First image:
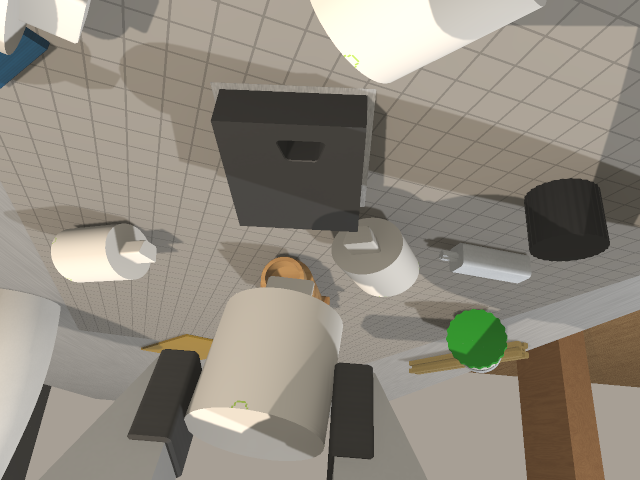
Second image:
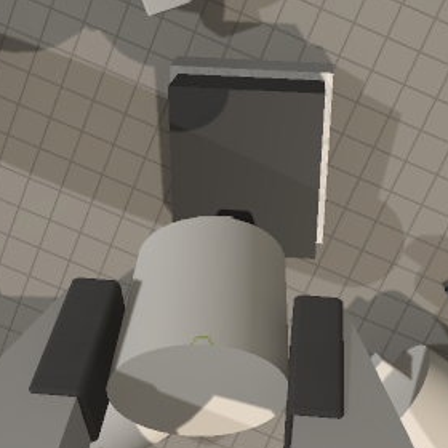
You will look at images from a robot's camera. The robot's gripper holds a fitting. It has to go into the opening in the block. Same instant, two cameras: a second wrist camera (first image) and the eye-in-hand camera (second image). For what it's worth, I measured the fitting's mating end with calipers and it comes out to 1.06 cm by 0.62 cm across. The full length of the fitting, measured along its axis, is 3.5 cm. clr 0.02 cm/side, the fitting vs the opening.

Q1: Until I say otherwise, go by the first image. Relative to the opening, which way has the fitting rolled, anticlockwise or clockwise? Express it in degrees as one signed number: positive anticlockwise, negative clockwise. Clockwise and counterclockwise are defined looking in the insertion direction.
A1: 2

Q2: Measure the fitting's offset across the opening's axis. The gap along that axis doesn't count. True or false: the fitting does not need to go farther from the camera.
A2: True

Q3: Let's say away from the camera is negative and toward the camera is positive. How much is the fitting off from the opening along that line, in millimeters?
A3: -14.4 mm

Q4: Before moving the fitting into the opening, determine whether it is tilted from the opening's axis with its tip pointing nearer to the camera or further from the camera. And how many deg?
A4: Further, 11°

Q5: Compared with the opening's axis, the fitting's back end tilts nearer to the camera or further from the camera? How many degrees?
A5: Nearer, 11°

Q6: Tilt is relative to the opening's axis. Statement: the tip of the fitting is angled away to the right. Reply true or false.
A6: true

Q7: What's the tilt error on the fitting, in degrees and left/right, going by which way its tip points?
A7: 6° right

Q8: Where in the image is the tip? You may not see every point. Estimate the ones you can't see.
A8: (292, 286)

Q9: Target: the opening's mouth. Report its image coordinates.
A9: (301, 151)

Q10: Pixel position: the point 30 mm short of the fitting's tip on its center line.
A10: (260, 410)

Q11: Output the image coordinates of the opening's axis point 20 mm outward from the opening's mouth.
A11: (292, 221)

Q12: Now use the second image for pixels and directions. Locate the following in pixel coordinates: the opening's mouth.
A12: (234, 222)

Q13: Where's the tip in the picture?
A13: (215, 228)

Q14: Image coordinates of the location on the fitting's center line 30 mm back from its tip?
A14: (201, 363)

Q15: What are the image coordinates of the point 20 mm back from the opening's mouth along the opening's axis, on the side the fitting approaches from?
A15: (221, 269)

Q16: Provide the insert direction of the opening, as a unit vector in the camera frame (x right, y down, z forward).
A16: [0.05, -0.35, 0.93]

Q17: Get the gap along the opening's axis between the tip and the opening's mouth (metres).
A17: 0.0282 m

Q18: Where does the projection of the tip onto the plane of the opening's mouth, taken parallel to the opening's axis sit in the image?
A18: (234, 167)

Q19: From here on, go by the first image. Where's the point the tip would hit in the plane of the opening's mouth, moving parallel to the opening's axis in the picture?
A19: (303, 189)

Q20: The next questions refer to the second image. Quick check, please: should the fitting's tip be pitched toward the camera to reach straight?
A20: No
